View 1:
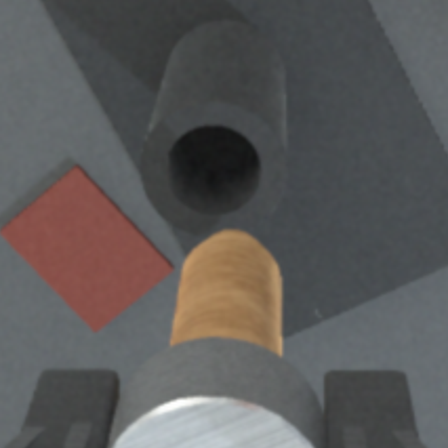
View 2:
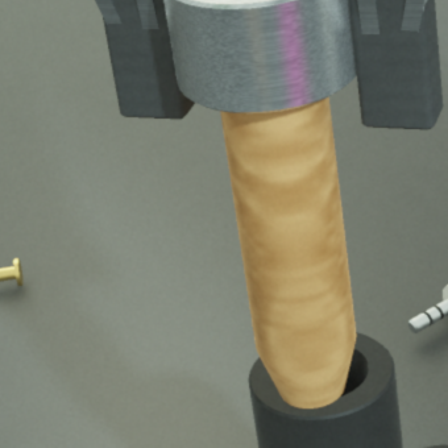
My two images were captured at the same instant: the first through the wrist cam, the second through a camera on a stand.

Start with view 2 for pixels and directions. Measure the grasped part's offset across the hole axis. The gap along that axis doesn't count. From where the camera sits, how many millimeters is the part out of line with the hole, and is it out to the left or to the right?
1.8 mm, to the left
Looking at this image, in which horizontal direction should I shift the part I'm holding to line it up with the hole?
To the right.
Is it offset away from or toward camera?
Toward
